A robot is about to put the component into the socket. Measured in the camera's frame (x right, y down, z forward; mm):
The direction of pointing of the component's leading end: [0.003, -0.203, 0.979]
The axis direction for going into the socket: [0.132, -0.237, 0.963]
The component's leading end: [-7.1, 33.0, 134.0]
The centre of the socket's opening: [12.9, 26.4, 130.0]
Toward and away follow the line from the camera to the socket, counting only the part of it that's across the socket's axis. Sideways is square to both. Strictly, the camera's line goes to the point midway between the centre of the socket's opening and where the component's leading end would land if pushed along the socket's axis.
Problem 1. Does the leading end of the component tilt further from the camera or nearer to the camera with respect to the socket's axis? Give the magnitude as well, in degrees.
4° further

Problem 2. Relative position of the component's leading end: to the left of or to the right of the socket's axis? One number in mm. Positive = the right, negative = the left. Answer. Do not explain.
-18.2

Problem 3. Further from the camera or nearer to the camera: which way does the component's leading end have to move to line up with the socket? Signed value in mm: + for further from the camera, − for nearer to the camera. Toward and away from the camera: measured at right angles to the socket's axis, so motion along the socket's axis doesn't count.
-11.4

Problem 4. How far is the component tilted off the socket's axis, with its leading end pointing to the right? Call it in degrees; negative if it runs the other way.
-7
